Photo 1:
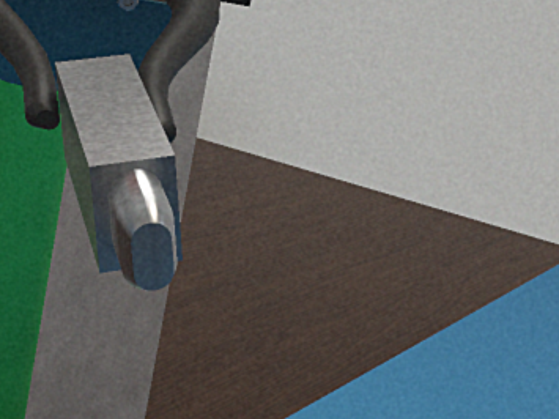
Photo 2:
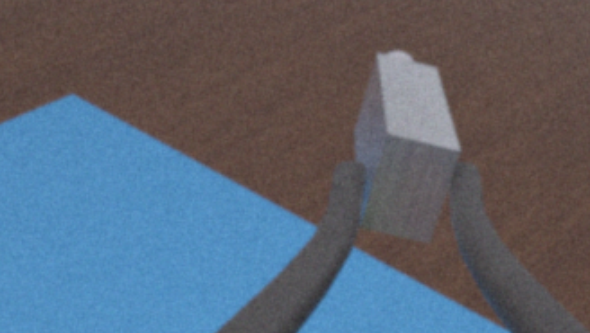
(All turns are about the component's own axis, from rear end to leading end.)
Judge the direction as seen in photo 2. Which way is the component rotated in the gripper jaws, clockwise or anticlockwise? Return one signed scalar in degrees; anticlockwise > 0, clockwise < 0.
-16
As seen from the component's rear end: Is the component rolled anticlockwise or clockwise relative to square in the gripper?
clockwise
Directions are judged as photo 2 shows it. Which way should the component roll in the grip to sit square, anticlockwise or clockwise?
anticlockwise
